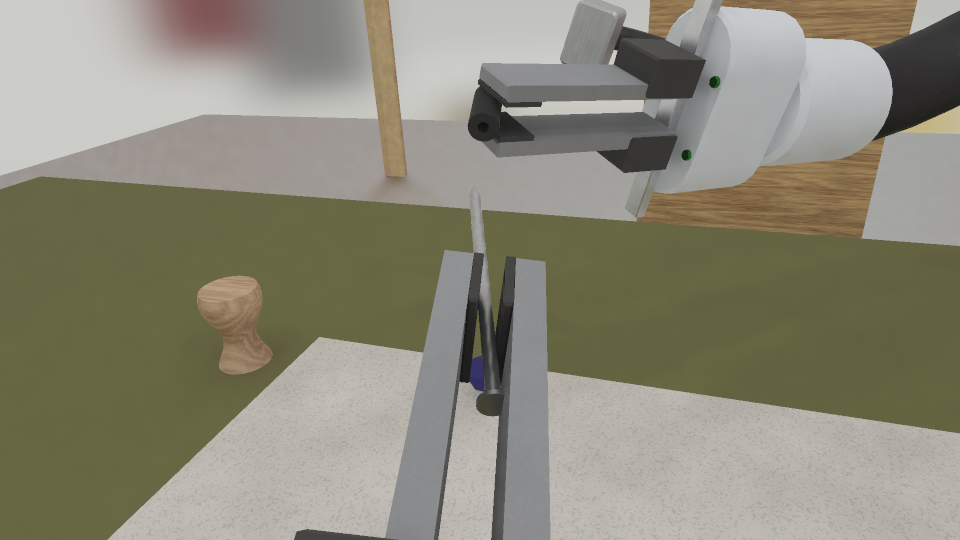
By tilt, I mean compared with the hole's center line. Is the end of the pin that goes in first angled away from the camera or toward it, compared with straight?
toward
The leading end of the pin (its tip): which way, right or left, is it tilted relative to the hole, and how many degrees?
Left, 8°
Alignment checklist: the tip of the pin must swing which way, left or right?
right
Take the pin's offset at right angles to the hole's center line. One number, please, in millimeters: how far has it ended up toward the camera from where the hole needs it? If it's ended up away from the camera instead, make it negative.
+7.7 mm
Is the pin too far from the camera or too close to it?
Too close to the camera, by 7.7 mm.
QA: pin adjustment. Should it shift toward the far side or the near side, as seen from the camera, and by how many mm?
Far side, 7.7 mm
